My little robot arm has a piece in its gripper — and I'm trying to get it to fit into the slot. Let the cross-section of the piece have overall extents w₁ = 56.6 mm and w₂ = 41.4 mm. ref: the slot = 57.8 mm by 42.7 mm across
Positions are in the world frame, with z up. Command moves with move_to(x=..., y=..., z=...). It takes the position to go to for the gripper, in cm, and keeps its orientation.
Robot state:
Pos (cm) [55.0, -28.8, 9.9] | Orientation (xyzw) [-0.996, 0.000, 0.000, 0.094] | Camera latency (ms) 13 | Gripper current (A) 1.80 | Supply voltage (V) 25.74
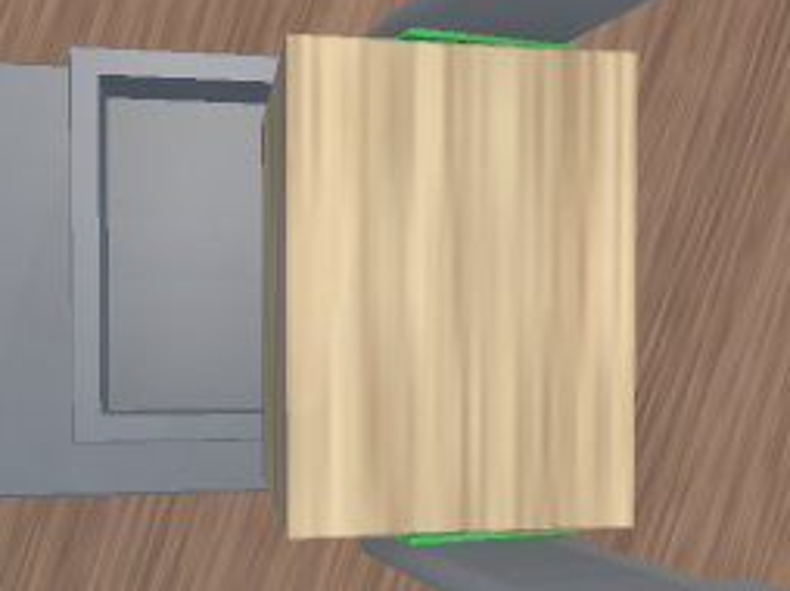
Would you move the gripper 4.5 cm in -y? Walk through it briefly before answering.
Now at [55.0, -28.8, 9.9]
Move by [0.0, -4.5, 0.0]
x: 55.0 + 0.0 = 55.0
y: -28.8 - 4.5 = -33.3
z: 9.9 + 0.0 = 9.9
Answer: move_to(x=55.0, y=-33.3, z=9.9)
